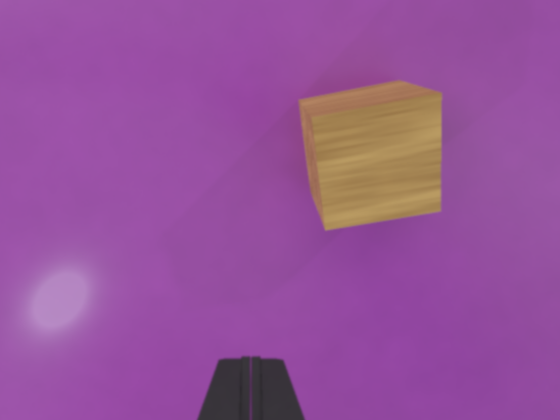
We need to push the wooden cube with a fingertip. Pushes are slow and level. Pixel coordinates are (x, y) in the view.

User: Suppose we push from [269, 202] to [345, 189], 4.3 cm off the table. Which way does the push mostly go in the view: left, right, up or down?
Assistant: right

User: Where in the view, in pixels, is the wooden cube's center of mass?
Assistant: [364, 151]

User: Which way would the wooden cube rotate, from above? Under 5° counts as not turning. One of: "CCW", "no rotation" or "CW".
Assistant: CCW
